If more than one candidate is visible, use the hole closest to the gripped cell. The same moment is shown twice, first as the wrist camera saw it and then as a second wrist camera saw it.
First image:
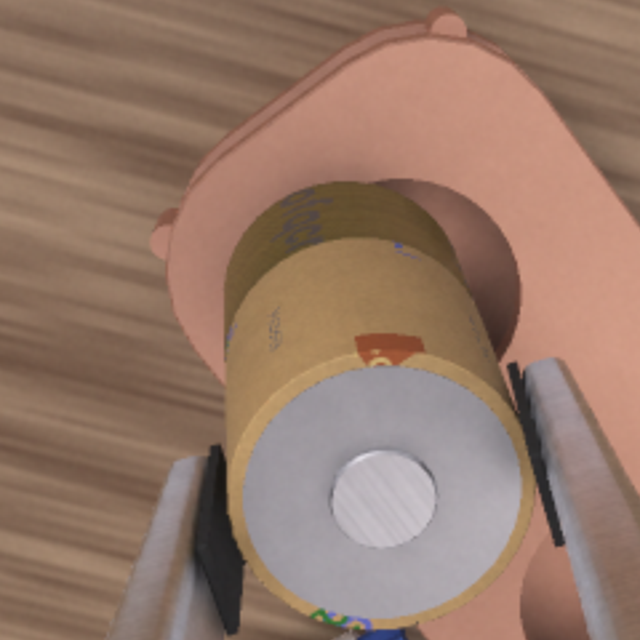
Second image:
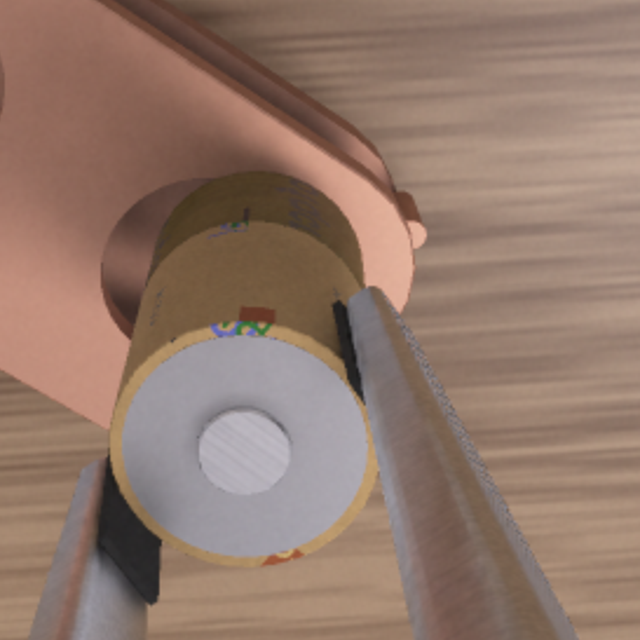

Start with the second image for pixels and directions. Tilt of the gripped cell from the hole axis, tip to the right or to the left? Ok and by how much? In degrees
right, 4°
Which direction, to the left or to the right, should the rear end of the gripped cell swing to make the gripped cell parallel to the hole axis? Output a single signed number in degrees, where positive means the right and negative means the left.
4
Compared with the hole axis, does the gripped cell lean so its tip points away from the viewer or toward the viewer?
away
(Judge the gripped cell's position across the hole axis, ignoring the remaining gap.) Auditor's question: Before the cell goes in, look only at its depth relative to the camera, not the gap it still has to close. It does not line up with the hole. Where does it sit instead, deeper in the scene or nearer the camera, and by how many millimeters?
Nearer the camera, 0.9 mm
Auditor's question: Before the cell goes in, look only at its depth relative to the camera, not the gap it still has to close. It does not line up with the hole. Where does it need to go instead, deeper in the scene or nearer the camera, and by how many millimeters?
Deeper in the scene, 0.9 mm
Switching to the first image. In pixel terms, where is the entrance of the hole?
(400, 297)
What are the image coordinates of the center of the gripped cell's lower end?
(343, 295)
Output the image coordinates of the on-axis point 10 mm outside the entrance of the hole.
(404, 315)
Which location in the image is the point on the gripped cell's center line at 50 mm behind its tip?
(374, 451)
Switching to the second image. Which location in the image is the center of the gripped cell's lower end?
(257, 271)
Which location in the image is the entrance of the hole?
(207, 275)
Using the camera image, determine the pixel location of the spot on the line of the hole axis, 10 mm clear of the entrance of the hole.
(209, 304)
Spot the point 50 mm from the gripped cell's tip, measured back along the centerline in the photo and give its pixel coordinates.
(247, 409)
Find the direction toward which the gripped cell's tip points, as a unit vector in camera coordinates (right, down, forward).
[0.03, -0.32, 0.95]
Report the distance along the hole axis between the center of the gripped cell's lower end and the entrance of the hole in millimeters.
2.0 mm
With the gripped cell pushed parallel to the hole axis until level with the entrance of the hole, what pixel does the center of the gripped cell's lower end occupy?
(257, 265)
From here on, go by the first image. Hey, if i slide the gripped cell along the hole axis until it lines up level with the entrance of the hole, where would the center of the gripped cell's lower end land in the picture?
(343, 291)
